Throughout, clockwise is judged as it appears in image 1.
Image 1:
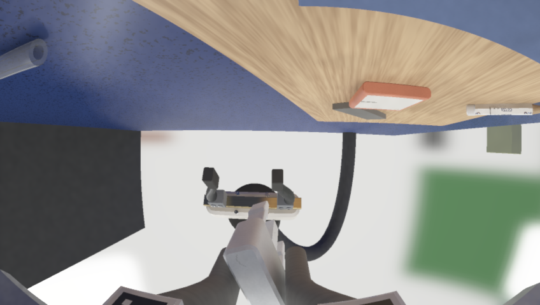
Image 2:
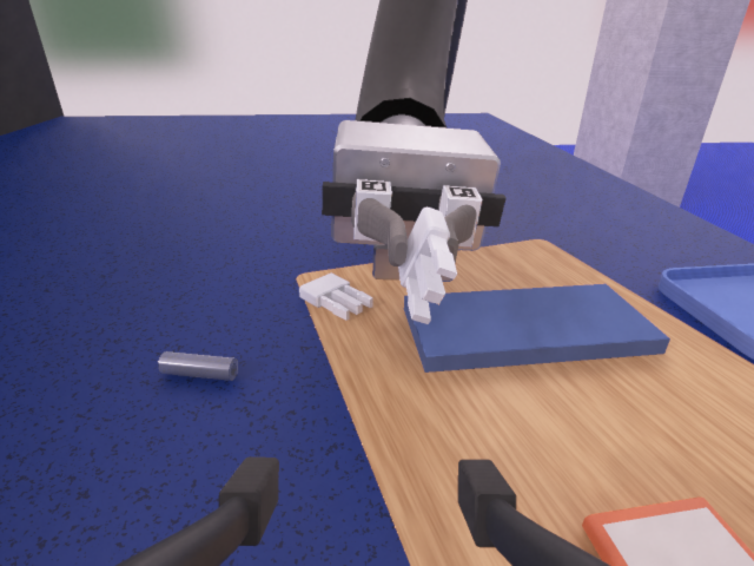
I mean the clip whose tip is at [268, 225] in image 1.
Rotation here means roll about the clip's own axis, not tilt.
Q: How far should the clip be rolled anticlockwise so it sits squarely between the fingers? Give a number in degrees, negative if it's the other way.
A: -17
